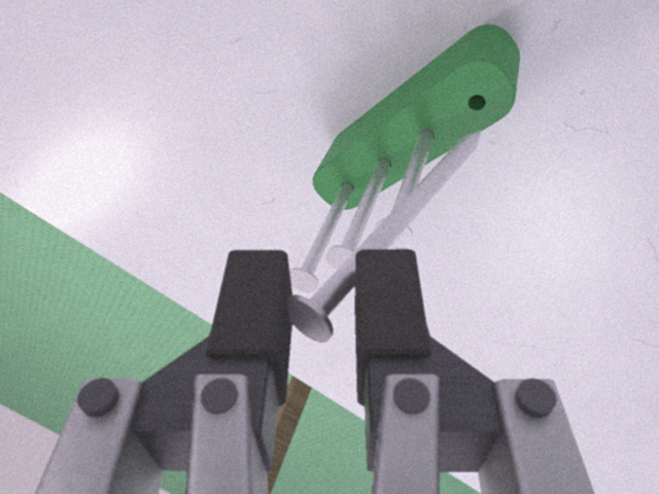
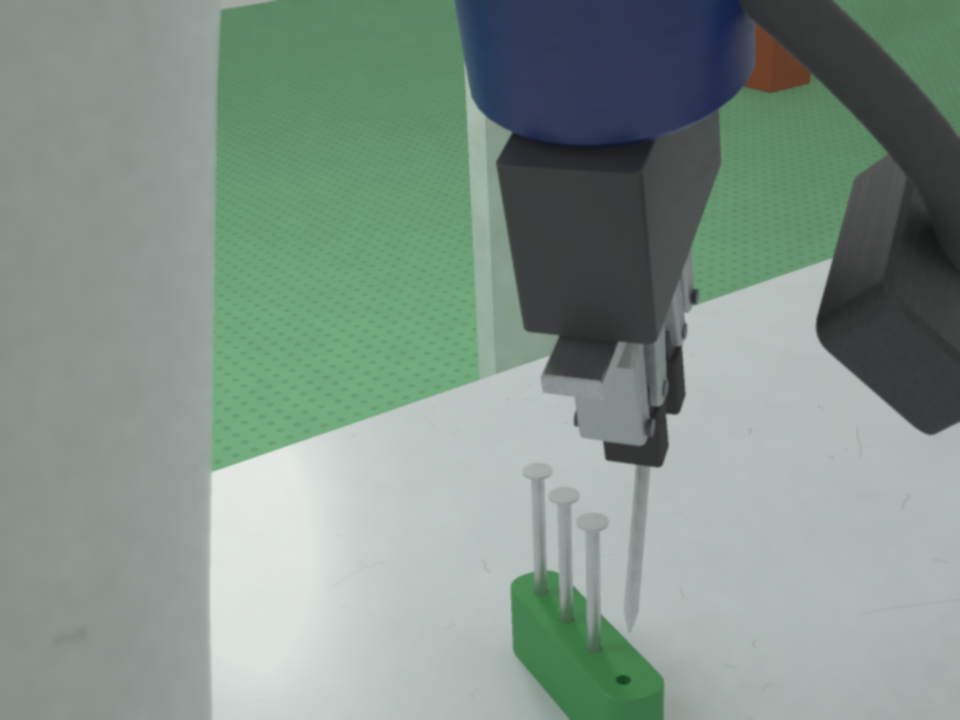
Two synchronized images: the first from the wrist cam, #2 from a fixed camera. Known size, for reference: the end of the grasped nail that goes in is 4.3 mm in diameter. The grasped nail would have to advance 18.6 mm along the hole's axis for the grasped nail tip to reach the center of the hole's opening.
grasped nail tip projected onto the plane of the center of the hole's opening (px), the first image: (487, 95)
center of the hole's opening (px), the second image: (623, 679)
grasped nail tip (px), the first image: (479, 131)
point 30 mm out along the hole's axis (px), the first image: (462, 164)
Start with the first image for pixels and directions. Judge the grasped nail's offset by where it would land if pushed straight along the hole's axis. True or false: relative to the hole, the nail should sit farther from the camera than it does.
True
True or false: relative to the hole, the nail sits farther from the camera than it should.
False
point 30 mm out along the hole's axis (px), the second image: (623, 594)
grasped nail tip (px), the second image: (629, 633)
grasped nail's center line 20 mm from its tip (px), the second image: (634, 565)
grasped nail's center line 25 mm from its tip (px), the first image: (432, 183)
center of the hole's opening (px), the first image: (476, 102)
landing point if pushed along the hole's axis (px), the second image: (629, 686)
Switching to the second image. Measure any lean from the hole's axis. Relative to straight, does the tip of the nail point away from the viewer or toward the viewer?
toward
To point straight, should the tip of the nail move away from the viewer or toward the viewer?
away
